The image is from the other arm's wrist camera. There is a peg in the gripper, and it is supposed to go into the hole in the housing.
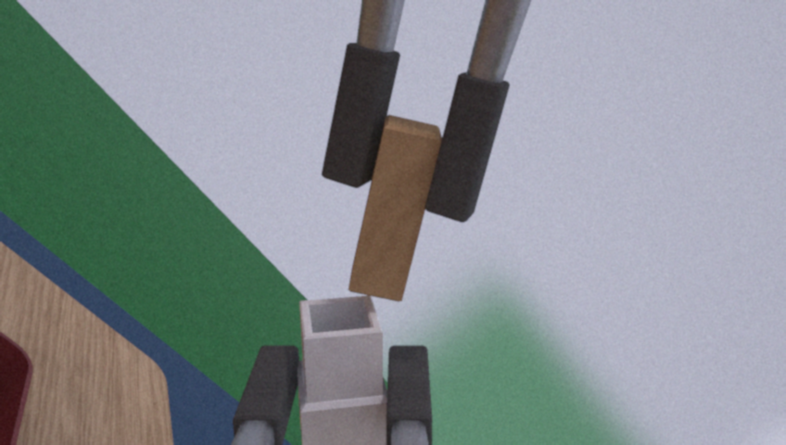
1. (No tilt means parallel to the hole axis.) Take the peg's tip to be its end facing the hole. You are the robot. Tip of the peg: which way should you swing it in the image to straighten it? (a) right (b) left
a
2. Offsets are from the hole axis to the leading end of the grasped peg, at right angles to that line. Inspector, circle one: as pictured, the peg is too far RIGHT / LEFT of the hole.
Right
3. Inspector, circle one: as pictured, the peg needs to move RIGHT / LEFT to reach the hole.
Left
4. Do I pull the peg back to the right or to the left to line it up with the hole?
left
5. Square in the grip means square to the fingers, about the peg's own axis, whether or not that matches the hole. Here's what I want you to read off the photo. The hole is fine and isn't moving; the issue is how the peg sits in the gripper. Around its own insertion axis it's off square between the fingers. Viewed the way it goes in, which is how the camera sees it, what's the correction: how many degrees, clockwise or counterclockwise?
18 degrees clockwise
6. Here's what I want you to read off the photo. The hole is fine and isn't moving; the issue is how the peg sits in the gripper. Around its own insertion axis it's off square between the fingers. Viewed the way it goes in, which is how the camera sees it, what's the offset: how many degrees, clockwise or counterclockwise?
18 degrees counterclockwise
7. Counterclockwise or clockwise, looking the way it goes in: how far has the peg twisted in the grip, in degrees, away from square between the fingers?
counterclockwise, 18 degrees
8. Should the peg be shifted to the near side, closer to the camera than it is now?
Yes
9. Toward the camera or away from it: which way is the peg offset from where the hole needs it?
Away
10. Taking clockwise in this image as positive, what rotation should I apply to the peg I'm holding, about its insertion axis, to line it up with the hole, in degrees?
-11°
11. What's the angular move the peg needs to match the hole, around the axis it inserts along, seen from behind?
11 degrees counterclockwise
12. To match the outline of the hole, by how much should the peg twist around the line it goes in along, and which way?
Anticlockwise, 11°.
